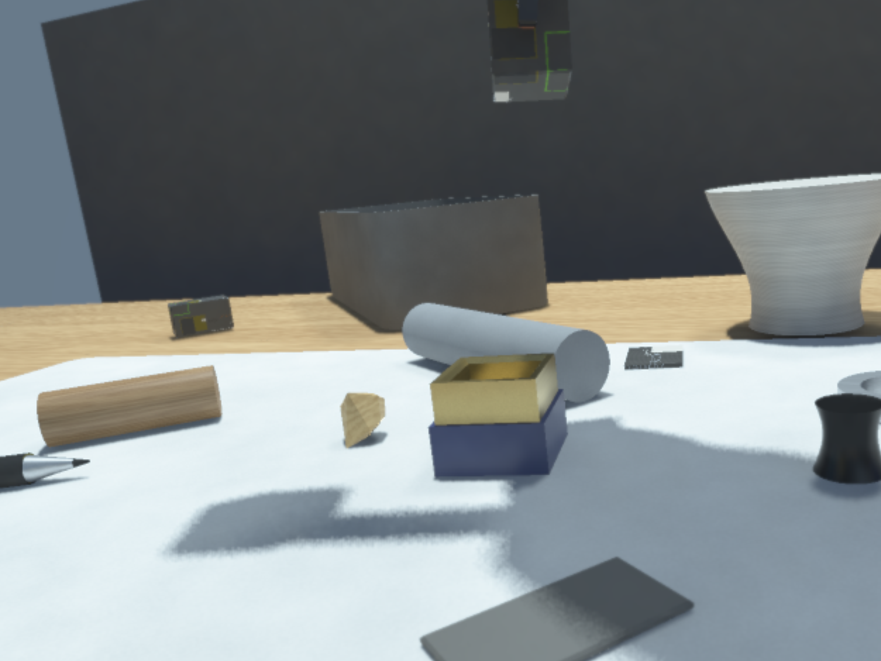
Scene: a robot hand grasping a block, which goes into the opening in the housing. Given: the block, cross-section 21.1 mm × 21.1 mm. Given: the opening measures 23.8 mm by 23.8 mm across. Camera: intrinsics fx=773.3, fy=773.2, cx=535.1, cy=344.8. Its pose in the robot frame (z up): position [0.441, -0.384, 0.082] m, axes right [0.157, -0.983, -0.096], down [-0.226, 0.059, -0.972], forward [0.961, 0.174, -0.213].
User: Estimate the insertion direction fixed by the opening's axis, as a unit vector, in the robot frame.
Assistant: [0.00, 0.00, -1.00]

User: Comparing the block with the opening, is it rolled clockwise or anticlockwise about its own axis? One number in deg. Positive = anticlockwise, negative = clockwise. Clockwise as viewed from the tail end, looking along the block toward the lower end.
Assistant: 14

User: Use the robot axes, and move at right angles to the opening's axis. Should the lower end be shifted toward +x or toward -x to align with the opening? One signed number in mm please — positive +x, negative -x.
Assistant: -1.7

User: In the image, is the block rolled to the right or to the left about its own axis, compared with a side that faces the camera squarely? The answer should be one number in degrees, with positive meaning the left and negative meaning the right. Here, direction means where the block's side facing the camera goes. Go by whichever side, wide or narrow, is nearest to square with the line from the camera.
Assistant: -3

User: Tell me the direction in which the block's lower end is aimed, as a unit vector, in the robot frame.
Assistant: [-0.24, -0.01, -0.97]

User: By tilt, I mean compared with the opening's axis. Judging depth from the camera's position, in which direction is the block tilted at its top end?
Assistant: Away from the camera's position

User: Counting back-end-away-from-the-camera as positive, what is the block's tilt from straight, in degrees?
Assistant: 14 degrees

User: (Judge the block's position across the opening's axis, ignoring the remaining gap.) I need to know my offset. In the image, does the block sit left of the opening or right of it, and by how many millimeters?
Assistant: Right of it, 18.3 mm

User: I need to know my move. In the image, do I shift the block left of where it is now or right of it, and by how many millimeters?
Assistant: Left of it, 18.3 mm

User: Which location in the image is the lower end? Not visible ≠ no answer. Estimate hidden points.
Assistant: (531, 88)

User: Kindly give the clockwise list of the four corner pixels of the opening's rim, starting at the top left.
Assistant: (445, 379), (468, 359), (541, 355), (525, 376)

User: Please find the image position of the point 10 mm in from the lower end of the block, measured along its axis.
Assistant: (528, 52)

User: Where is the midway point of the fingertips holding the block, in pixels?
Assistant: (524, 37)

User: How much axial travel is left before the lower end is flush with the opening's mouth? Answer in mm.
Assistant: 77.9 mm

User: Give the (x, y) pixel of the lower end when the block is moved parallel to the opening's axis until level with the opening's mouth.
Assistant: (556, 362)

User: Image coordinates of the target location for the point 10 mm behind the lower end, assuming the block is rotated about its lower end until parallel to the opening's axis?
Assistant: (527, 50)

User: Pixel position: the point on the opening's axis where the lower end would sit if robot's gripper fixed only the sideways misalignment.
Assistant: (465, 95)
